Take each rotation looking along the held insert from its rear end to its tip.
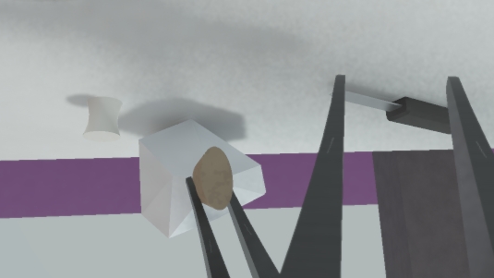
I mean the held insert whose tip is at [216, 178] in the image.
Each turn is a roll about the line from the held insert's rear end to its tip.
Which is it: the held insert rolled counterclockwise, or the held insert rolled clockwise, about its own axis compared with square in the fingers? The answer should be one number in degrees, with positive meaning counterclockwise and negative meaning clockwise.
13.8
